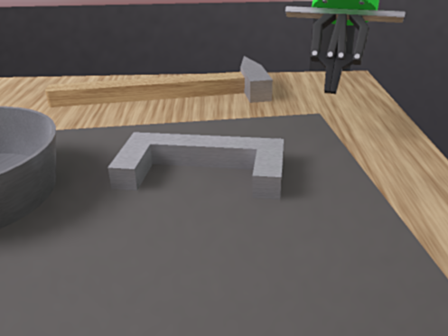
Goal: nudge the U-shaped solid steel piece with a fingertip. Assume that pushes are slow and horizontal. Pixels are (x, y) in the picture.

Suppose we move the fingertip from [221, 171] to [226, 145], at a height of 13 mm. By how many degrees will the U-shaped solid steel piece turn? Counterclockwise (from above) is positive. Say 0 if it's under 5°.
21
